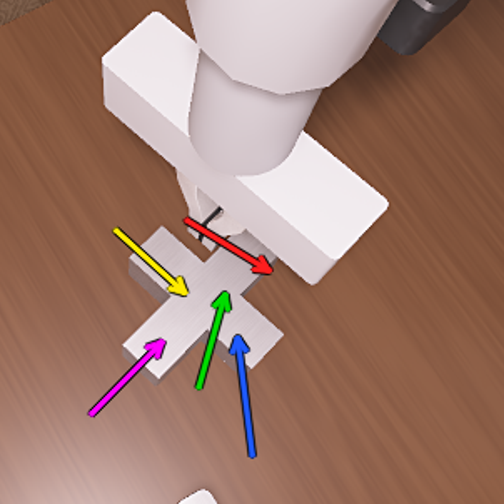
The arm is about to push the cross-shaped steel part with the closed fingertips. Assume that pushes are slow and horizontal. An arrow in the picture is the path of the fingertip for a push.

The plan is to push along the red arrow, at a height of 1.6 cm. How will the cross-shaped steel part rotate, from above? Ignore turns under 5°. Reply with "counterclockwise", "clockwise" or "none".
clockwise
